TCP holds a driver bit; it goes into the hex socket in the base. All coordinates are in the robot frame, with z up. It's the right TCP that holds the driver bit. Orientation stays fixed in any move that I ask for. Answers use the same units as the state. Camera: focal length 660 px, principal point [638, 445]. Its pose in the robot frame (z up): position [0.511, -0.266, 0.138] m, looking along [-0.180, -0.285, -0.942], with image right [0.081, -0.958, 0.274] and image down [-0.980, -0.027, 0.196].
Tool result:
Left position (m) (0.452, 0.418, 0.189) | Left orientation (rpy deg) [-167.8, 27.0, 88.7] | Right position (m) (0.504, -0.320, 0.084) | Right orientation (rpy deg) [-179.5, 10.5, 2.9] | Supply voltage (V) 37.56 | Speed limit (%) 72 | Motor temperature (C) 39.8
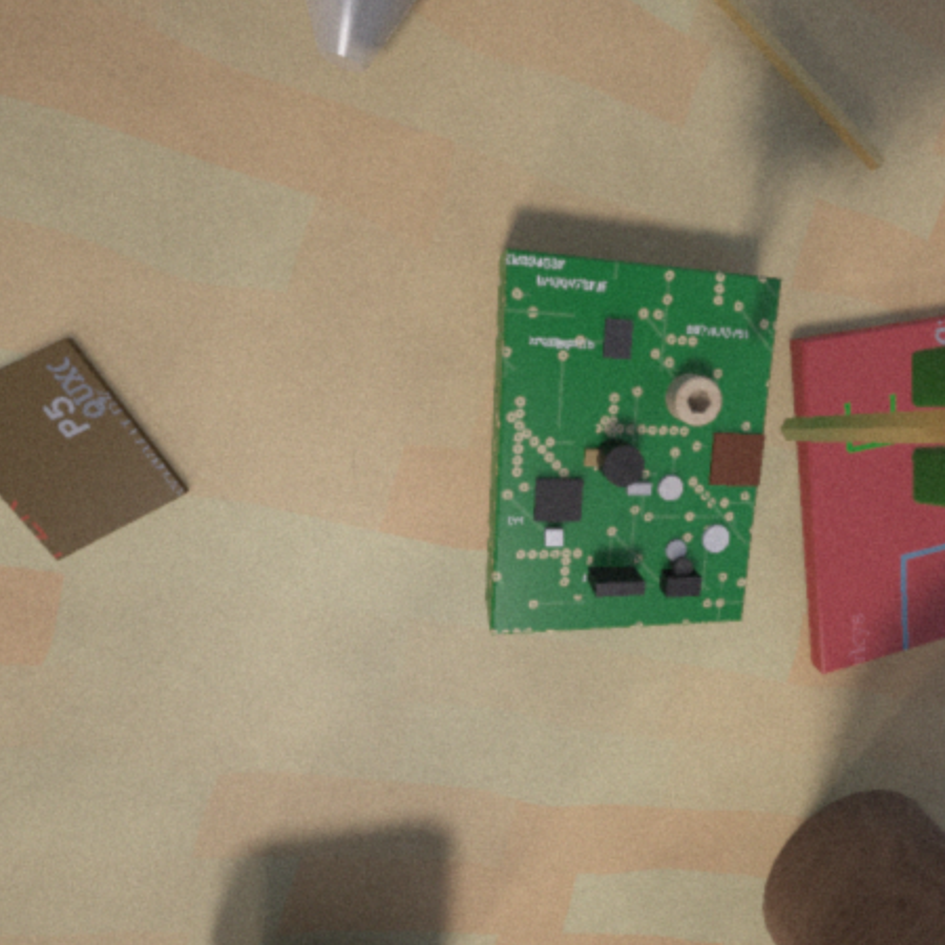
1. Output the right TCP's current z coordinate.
0.084 m

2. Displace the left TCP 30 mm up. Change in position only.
(0.000, 0.000, 0.030)

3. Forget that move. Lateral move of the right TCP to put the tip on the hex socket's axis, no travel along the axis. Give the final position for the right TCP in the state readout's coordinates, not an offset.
(0.505, -0.312, 0.084)

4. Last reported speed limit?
72%
